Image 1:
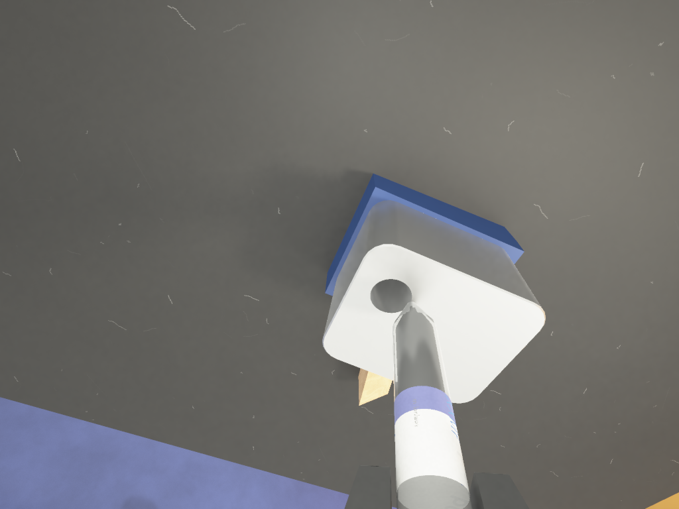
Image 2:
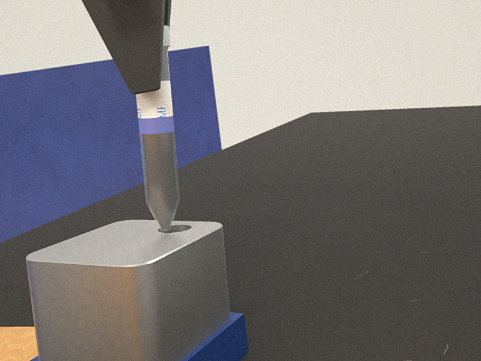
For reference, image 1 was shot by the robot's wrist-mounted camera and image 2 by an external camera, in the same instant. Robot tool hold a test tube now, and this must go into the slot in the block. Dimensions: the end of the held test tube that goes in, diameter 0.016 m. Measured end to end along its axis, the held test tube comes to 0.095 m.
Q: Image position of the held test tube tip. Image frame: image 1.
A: (411, 305)

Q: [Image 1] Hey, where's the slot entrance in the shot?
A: (390, 296)

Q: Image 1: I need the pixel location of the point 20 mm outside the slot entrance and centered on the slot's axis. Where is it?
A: (391, 329)

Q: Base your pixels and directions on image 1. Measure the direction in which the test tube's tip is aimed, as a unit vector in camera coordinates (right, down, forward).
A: [0.11, -0.47, 0.88]

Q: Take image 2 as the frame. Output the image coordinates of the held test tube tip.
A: (165, 230)

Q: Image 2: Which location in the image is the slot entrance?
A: (174, 228)

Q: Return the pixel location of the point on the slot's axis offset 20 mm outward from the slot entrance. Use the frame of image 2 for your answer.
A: (170, 188)

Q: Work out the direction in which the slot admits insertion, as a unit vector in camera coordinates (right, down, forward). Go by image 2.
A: [0.07, 0.99, 0.15]

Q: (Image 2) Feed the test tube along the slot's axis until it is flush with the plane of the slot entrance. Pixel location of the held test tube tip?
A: (165, 233)

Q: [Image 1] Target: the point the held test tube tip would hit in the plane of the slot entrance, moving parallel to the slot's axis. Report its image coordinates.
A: (411, 303)

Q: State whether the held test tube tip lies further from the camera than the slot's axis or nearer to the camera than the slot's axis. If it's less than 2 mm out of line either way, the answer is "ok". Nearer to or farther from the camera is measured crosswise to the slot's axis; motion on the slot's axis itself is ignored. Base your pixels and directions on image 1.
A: Further

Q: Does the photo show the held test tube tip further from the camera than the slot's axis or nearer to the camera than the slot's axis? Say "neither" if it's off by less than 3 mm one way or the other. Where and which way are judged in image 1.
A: Further
